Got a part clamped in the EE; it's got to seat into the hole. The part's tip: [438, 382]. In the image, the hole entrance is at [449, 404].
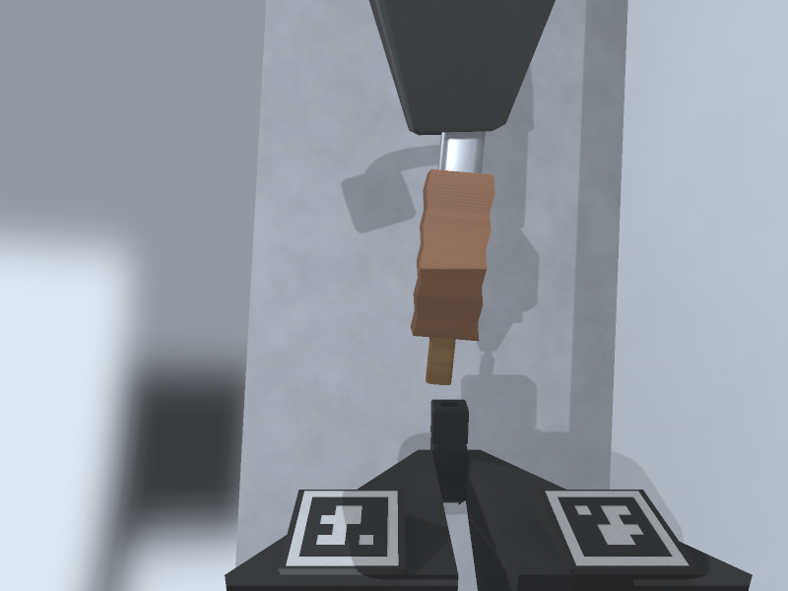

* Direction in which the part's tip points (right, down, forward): [-0.09, 0.99, 0.12]
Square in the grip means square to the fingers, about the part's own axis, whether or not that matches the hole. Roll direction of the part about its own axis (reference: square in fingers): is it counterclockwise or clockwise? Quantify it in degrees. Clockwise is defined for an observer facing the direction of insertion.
0°
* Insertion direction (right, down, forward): [0.00, 0.97, 0.24]
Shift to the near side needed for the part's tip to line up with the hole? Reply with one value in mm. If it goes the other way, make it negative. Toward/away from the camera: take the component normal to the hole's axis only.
-38.9
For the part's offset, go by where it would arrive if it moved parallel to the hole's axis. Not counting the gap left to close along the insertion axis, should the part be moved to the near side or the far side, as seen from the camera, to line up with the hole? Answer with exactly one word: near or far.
far
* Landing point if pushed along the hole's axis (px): [435, 515]
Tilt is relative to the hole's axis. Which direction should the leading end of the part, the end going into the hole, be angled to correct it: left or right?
right
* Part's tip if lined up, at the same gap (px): [452, 311]
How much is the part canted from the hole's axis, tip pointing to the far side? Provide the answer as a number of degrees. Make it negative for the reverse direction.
-7
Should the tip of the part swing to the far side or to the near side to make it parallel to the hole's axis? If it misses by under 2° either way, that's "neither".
Far side
